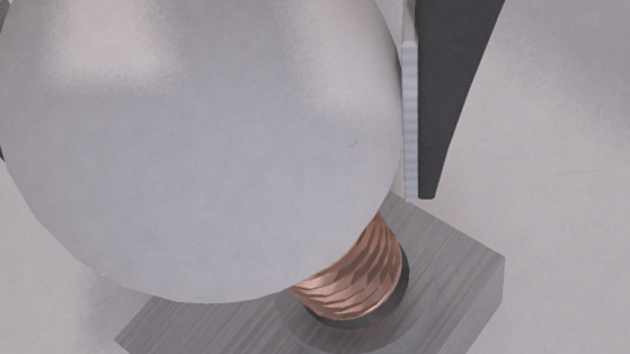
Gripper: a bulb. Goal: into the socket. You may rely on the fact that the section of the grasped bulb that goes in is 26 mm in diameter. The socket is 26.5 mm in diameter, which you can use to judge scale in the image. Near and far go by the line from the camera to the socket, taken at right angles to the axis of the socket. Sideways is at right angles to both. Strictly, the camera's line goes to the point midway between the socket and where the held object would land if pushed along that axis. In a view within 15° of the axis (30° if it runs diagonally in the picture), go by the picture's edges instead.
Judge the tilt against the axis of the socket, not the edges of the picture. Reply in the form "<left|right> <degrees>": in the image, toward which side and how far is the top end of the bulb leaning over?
left 9.1
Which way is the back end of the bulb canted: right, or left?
It's canted left.
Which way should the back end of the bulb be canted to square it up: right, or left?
It should be canted right.
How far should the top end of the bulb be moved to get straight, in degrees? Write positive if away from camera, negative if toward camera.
-4.3°
